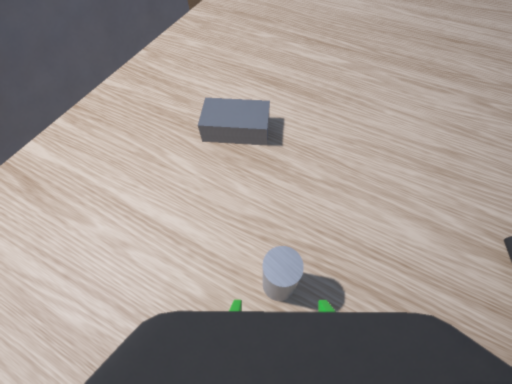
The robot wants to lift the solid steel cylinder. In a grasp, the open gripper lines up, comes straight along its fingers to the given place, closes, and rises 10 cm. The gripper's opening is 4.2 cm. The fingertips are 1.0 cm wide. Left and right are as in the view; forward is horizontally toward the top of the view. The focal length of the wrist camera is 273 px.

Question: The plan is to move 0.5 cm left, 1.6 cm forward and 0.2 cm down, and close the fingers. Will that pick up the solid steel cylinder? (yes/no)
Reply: yes

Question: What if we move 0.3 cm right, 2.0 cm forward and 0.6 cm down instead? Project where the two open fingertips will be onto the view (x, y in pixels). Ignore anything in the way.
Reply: (249, 273) and (318, 273)

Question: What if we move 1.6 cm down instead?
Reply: (243, 312) and (313, 312)

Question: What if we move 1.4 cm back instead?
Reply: (241, 337) and (321, 338)
